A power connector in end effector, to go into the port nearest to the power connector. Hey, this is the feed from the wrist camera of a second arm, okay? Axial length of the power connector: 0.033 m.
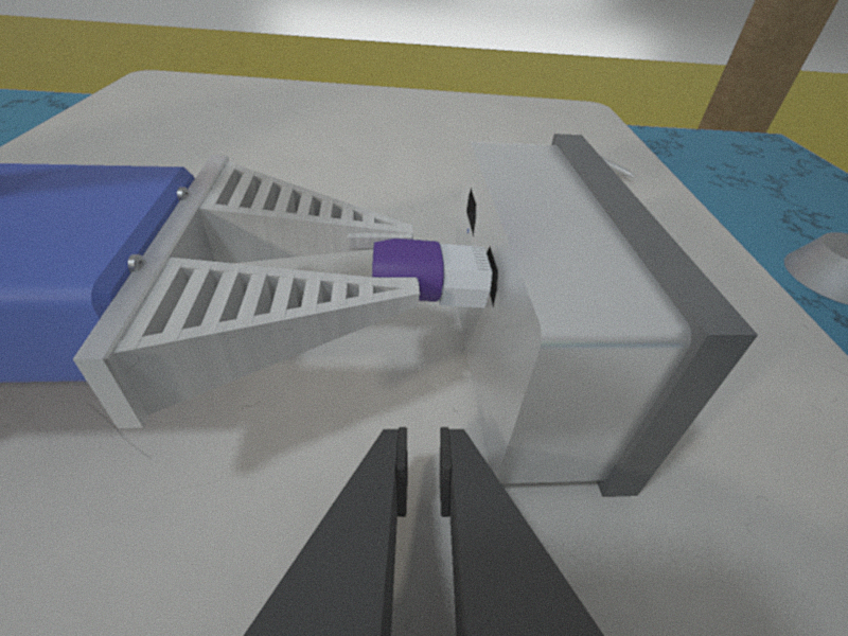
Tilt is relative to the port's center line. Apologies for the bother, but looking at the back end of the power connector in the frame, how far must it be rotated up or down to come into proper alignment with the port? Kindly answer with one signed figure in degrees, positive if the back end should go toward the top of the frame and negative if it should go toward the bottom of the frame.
-2.8°
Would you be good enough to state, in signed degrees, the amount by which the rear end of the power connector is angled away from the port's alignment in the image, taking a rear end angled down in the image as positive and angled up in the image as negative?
-2.8°
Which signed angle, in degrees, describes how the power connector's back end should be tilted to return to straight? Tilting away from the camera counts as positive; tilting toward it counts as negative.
+2.2°
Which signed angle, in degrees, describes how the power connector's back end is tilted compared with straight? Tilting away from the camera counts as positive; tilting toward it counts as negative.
-2.2°
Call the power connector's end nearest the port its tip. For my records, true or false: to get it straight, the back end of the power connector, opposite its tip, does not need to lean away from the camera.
False
